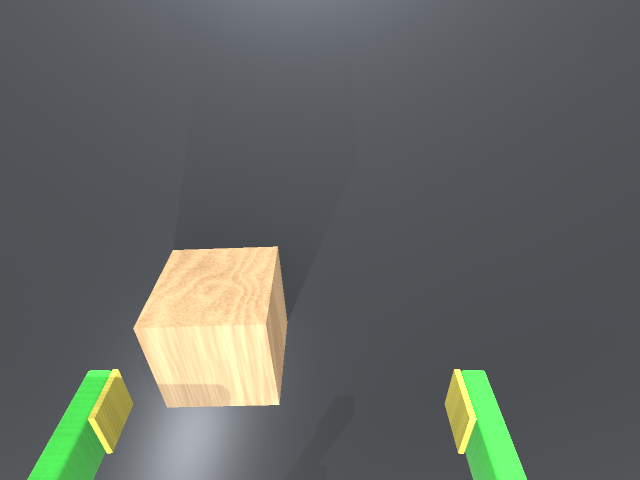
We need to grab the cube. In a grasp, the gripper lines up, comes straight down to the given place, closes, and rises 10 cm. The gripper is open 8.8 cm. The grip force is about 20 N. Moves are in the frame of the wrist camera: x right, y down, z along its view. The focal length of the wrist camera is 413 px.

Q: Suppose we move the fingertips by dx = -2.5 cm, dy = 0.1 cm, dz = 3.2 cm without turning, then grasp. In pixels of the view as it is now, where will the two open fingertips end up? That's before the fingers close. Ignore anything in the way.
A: [99, 358] and [349, 358]

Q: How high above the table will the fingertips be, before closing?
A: 1.8 cm

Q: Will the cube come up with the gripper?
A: Yes.

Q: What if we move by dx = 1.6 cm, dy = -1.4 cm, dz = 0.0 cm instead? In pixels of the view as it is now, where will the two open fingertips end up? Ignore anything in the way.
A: [186, 334] and [508, 334]
